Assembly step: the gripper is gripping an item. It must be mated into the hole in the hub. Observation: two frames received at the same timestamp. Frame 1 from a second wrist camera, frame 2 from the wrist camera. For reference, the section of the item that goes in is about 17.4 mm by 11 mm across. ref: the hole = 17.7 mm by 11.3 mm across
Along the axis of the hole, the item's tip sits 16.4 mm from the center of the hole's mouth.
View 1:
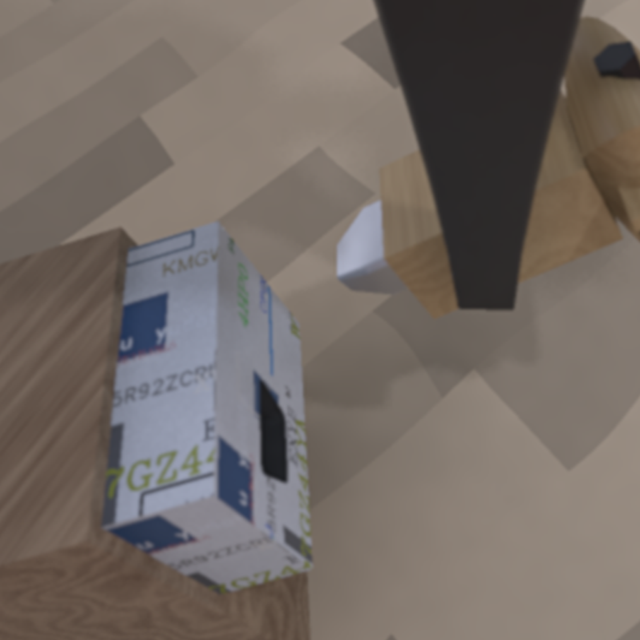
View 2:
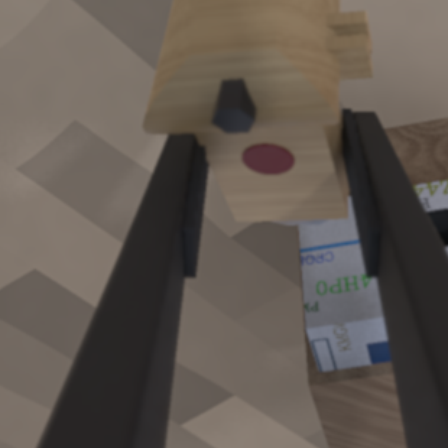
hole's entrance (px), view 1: [273, 436]
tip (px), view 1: [345, 269]
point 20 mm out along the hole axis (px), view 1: [384, 404]
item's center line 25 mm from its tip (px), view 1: [463, 216]
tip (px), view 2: [304, 213]
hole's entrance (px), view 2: [429, 229]
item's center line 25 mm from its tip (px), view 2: [283, 152]
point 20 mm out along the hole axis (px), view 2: [419, 172]
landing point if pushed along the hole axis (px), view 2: [317, 258]
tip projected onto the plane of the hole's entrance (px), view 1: [263, 294]

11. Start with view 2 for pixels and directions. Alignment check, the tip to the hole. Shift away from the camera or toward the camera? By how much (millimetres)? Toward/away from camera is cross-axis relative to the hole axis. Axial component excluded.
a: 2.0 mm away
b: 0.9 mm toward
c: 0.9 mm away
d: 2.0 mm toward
a

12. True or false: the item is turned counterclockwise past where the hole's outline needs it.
False

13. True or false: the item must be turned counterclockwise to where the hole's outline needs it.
True

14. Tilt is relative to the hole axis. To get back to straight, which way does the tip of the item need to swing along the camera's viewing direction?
Toward the camera

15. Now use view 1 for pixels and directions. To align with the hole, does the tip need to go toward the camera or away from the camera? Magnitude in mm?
toward, 13.7 mm

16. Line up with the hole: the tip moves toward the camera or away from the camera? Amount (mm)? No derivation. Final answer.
toward, 13.7 mm
